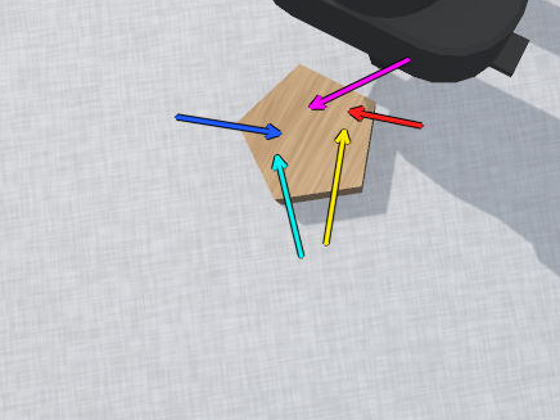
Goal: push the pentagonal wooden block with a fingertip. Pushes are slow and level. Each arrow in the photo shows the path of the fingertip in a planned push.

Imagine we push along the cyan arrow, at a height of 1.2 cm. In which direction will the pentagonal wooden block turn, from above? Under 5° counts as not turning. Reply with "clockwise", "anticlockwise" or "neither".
clockwise
